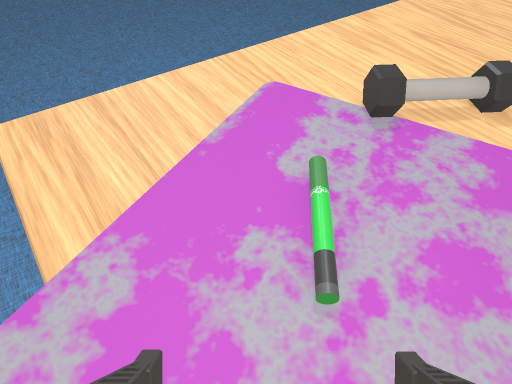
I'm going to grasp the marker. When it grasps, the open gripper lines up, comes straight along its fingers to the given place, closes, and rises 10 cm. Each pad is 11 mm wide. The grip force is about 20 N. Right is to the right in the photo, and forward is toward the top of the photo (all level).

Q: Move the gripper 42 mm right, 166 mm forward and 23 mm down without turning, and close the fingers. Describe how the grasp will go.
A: The fingers miss it, and close on air.
